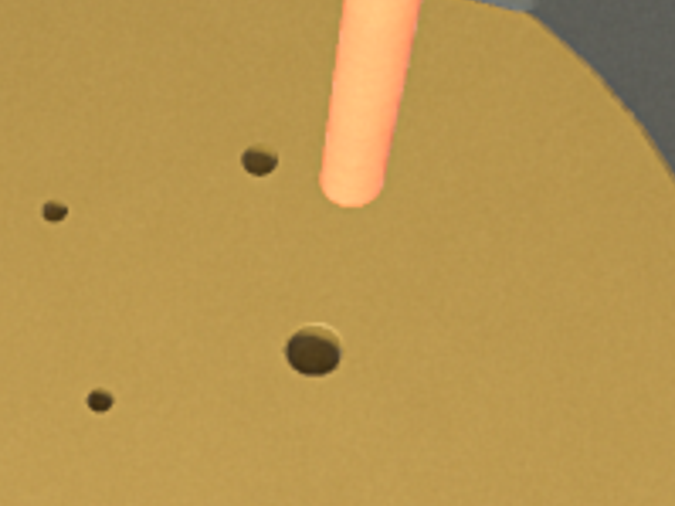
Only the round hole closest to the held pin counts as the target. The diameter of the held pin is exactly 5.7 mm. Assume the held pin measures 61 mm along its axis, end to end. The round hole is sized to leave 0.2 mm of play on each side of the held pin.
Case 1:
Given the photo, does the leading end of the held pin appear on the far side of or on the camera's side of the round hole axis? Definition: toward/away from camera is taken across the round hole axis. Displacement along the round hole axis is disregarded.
Far side

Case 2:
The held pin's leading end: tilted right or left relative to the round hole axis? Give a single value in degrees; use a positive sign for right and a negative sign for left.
1

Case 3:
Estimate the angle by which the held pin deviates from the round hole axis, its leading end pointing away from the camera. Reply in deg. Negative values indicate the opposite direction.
0

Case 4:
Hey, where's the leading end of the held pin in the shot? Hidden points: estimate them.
(351, 181)

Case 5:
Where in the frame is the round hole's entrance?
(314, 349)

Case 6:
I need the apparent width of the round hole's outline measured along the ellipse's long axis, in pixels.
55 px

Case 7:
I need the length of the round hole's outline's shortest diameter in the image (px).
50 px

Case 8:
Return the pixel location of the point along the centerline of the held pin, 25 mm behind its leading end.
(378, 28)

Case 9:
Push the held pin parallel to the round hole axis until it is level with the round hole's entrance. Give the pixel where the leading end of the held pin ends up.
(321, 329)
